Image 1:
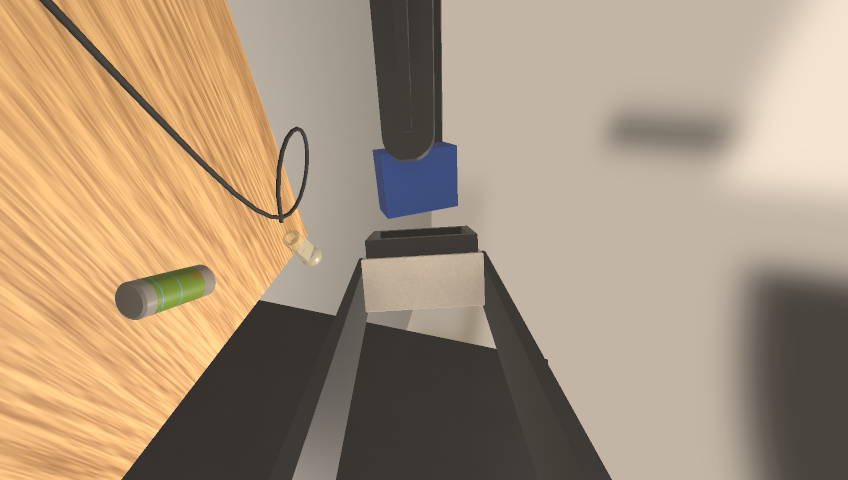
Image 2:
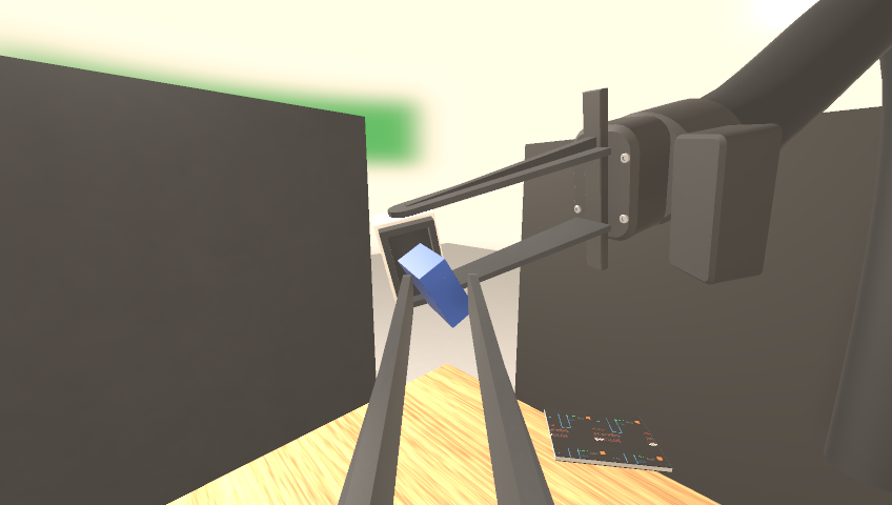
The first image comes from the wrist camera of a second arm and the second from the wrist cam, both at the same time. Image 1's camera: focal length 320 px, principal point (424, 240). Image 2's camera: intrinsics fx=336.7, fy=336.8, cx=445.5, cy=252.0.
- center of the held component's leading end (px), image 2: (424, 275)
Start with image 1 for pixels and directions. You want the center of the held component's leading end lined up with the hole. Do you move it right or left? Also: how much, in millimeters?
right, 0.3 mm
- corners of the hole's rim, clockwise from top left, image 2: (387, 237), (428, 227), (443, 293), (405, 304)
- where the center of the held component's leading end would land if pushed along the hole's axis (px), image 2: (421, 266)
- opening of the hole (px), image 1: (420, 232)
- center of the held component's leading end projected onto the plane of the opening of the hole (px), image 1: (420, 233)
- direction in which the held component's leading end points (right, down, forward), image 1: [0.06, 0.91, 0.41]
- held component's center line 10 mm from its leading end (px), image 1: (416, 179)
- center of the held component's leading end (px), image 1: (418, 208)
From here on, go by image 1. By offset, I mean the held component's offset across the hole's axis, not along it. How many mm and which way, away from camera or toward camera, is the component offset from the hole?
1.9 mm toward the camera.
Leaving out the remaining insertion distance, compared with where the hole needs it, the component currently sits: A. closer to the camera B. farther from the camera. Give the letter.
A
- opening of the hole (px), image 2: (416, 267)
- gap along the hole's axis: 8.9 mm
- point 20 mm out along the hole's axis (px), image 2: (424, 288)
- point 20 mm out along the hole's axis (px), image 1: (417, 175)
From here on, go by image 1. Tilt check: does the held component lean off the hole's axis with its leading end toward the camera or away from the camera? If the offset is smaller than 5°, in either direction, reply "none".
away
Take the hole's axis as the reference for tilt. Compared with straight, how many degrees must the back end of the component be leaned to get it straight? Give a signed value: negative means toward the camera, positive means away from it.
+14.9°
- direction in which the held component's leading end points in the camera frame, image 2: [-0.47, -0.28, 0.84]
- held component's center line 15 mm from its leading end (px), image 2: (441, 289)
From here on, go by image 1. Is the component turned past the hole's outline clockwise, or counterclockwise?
counterclockwise
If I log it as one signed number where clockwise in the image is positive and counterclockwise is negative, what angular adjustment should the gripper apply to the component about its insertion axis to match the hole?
18.8°
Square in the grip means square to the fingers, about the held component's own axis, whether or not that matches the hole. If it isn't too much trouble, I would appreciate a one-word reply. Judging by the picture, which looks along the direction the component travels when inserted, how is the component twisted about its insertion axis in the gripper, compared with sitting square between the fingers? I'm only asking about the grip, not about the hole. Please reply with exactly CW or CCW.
CCW
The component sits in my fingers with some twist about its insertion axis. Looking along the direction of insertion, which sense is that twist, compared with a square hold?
Counterclockwise
